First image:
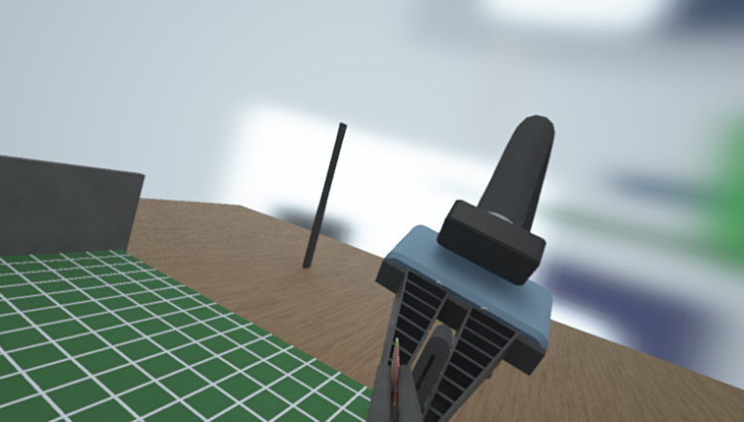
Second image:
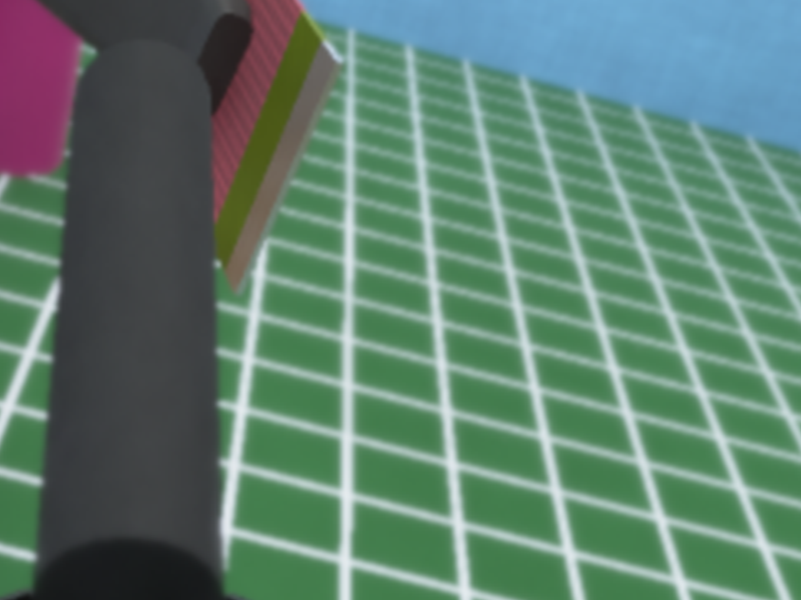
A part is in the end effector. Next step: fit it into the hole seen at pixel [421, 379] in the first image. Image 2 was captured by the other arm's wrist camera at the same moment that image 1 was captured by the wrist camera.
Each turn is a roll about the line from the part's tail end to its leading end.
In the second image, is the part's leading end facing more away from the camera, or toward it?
toward

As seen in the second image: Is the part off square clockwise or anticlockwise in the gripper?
anticlockwise

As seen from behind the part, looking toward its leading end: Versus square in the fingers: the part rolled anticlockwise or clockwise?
clockwise

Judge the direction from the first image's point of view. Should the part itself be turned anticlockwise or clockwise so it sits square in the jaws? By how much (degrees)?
anticlockwise, 9 degrees

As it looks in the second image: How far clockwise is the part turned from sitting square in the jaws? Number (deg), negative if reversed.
-9
